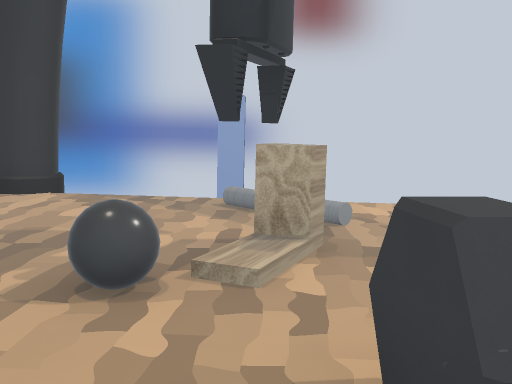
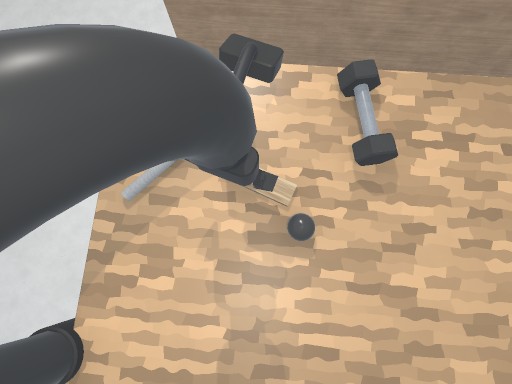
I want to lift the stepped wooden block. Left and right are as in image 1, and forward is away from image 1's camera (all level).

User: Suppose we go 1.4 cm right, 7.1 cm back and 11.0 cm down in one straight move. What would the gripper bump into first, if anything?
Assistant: The stepped wooden block
